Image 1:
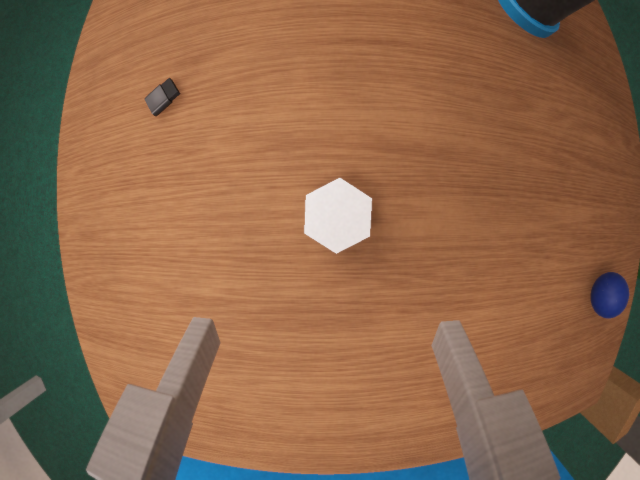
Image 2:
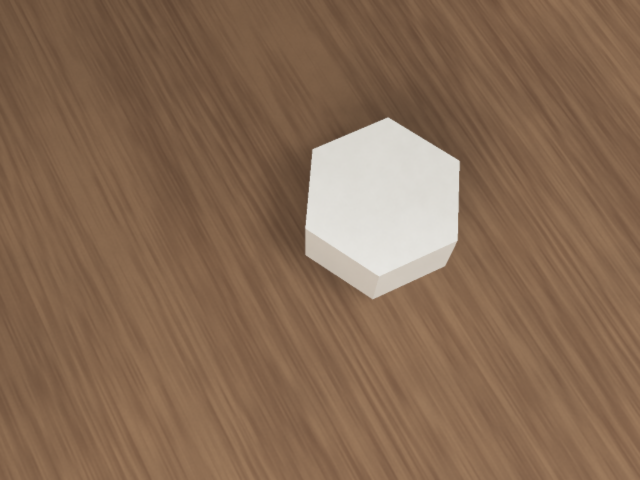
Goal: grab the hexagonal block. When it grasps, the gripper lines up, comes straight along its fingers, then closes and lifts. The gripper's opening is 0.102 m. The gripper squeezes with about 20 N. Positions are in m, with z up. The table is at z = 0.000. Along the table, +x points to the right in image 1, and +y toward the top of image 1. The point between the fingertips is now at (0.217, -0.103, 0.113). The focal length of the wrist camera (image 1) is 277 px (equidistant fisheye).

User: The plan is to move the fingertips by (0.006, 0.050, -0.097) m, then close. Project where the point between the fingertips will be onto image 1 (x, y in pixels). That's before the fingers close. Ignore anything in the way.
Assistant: (335, 214)

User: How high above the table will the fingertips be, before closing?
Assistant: 0.016 m

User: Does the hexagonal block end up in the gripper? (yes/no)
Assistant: yes

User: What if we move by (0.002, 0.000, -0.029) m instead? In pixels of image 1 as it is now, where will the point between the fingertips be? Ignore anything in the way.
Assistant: (330, 312)

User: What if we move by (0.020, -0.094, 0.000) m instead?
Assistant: (357, 462)
